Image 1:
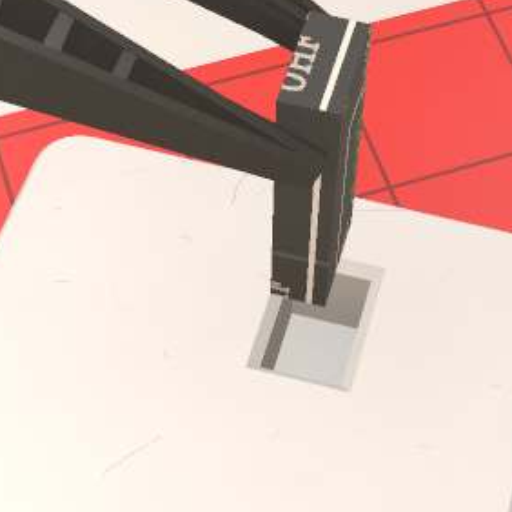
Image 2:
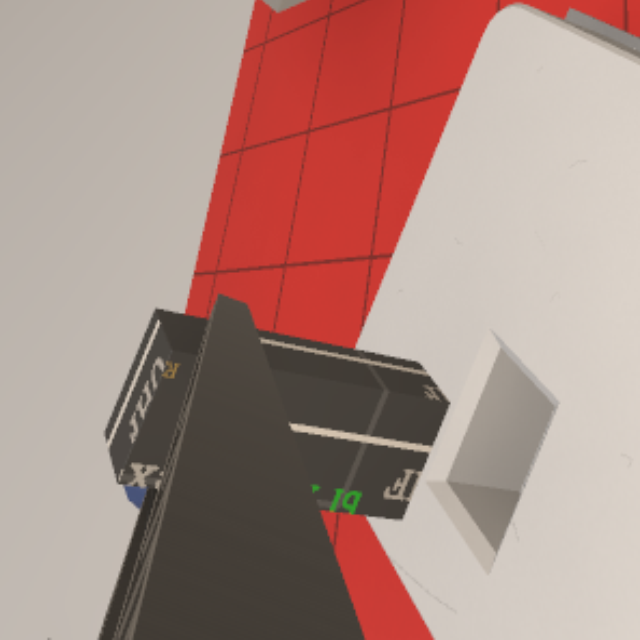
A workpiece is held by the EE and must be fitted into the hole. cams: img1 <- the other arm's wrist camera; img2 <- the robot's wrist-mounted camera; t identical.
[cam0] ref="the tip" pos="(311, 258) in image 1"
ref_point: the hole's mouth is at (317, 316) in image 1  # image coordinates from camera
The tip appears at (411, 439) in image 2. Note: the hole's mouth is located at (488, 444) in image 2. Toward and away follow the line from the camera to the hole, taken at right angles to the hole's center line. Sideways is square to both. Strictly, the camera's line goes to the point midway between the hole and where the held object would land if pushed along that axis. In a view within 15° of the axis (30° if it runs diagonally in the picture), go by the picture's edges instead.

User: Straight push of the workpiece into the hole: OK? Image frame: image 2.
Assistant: Yes. It's lined up and straight, so slide it straight in.
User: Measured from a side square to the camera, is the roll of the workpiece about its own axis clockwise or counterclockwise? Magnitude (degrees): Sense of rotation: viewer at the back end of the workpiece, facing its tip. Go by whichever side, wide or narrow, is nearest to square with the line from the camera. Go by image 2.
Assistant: clockwise, 32 degrees
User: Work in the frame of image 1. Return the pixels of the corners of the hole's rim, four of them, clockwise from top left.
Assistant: (294, 255), (372, 274), (341, 380), (259, 360)
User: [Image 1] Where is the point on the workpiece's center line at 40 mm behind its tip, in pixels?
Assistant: (324, 72)
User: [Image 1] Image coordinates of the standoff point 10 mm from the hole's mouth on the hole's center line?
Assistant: (320, 280)
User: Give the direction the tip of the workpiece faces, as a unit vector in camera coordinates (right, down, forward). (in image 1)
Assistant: [-0.07, 0.53, 0.85]
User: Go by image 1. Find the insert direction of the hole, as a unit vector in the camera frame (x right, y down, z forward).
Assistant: [-0.07, 0.53, 0.85]
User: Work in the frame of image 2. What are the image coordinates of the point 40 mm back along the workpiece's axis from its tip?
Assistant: (151, 395)
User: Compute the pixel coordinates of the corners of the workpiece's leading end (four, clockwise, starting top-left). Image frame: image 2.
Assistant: (419, 362), (451, 402), (402, 520), (374, 473)
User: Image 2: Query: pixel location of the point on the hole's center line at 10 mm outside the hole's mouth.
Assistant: (434, 434)
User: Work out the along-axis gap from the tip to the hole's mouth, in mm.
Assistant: 15 mm
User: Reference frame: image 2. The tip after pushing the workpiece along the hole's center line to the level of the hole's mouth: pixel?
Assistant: (494, 452)
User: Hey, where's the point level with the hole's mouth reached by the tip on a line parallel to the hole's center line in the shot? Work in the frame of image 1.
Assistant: (307, 313)
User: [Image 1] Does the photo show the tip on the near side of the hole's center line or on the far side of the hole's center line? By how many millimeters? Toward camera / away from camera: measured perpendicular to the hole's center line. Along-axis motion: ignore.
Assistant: 0 mm
